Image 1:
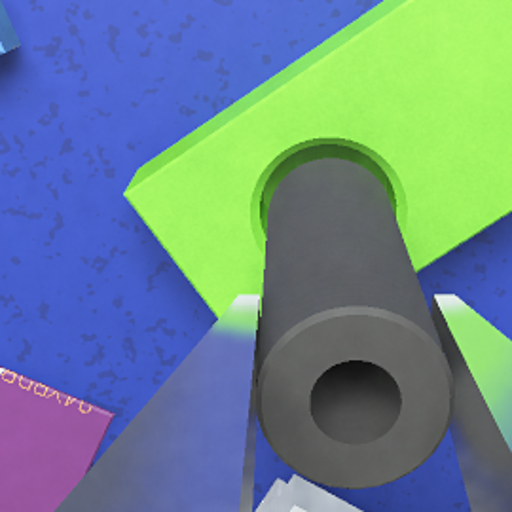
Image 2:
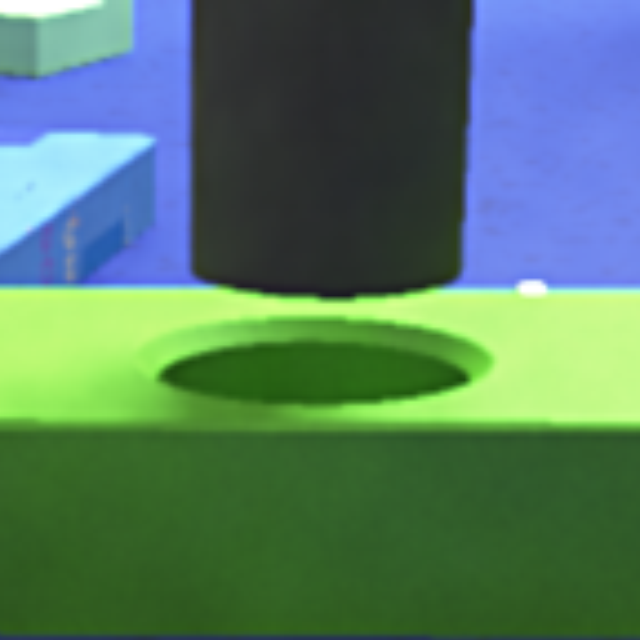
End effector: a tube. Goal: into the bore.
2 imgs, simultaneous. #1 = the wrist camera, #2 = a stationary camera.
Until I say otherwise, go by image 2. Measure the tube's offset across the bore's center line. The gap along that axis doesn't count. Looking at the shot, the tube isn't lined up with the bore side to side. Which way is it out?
Right
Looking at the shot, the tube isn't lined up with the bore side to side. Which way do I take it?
Left
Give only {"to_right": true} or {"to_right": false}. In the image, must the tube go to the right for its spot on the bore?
{"to_right": false}
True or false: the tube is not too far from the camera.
False
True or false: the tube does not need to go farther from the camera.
True
